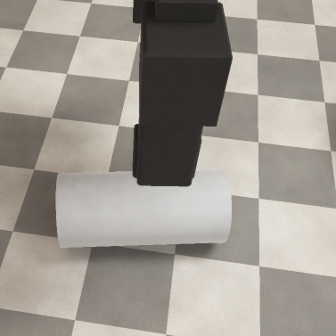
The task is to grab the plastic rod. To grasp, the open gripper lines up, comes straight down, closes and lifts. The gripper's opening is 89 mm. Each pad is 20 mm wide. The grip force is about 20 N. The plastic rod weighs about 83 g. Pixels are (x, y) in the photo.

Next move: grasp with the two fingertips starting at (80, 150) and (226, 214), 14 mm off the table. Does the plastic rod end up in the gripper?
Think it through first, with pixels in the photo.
Way in: a finger hits the plastic rod at (230, 199).
Answer: No
